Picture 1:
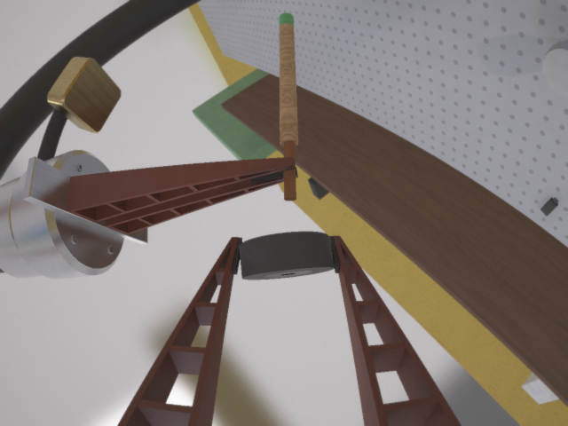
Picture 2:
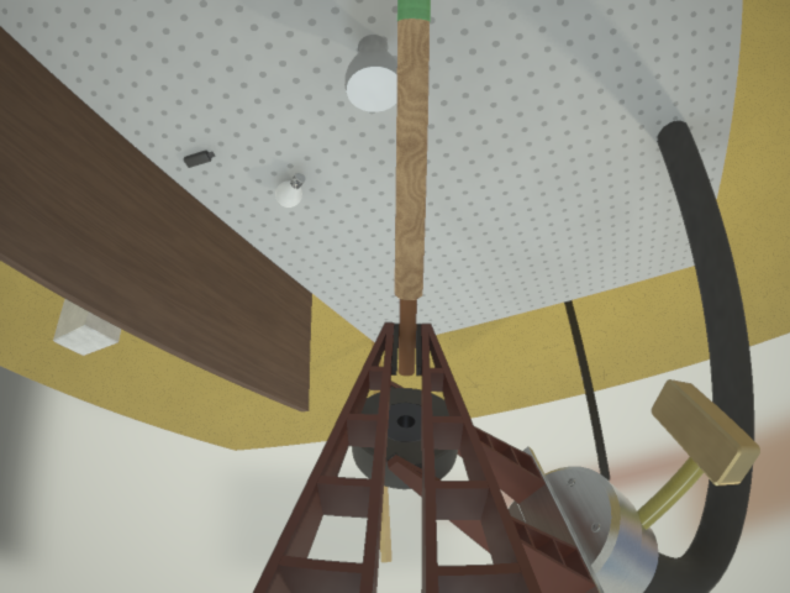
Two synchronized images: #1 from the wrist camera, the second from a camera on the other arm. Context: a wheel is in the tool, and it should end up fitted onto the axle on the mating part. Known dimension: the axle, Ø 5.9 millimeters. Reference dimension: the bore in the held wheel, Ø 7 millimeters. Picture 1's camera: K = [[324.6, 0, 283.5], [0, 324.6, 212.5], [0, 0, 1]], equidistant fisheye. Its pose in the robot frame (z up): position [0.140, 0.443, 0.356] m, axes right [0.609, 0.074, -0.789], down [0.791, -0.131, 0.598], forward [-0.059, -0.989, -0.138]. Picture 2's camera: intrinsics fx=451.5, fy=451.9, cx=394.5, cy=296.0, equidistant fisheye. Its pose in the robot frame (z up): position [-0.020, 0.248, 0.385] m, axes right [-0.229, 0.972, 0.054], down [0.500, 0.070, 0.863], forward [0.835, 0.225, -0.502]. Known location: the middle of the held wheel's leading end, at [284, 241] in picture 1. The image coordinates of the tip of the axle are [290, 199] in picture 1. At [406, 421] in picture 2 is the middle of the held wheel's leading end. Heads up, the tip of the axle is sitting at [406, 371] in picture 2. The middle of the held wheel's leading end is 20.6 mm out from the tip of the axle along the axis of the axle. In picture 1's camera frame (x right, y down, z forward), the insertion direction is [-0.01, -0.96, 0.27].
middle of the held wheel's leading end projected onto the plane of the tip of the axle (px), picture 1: [284, 199]
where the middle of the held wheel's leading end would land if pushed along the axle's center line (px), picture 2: [407, 376]
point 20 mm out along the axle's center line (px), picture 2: [405, 415]
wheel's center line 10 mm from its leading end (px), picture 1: [286, 262]
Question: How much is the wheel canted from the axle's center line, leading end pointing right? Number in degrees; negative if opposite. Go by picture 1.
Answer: -5
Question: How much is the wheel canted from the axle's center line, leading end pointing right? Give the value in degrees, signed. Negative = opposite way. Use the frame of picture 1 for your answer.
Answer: -5
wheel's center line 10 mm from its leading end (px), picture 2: [405, 439]
